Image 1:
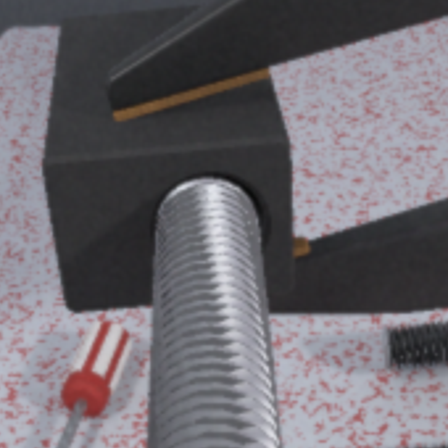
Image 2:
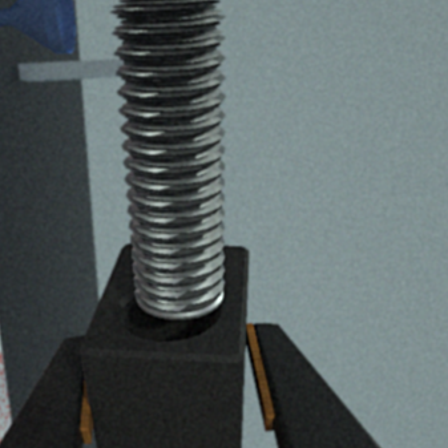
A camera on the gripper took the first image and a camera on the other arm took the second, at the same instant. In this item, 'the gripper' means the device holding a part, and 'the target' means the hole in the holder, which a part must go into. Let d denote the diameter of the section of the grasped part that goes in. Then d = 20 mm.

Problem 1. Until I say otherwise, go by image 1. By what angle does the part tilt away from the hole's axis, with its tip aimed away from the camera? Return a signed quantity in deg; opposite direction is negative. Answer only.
0
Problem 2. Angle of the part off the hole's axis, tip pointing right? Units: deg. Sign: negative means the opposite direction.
3
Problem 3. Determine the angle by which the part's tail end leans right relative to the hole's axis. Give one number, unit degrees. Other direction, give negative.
-3
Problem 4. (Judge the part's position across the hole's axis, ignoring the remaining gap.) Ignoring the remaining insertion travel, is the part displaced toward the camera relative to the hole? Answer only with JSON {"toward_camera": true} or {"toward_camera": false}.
{"toward_camera": true}
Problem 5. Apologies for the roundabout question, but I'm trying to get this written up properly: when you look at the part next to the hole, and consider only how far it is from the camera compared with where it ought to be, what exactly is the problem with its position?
It's too close to the camera
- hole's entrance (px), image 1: [210, 228]
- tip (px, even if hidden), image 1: [206, 223]
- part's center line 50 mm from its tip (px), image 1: [211, 370]
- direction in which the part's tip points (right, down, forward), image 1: [-0.01, -0.62, 0.78]
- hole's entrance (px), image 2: [168, 308]
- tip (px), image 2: [179, 297]
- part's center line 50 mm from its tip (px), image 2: [169, 55]
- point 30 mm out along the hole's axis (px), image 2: [161, 182]
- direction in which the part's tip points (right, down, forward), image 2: [0.05, 0.85, 0.53]
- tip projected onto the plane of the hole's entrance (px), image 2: [180, 307]
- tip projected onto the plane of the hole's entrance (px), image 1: [206, 216]
